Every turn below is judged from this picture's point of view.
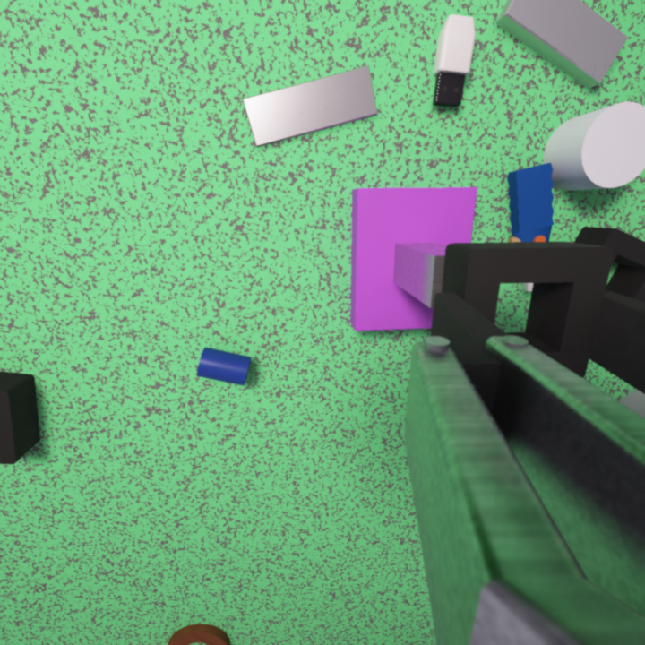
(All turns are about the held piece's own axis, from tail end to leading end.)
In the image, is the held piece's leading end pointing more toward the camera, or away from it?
away
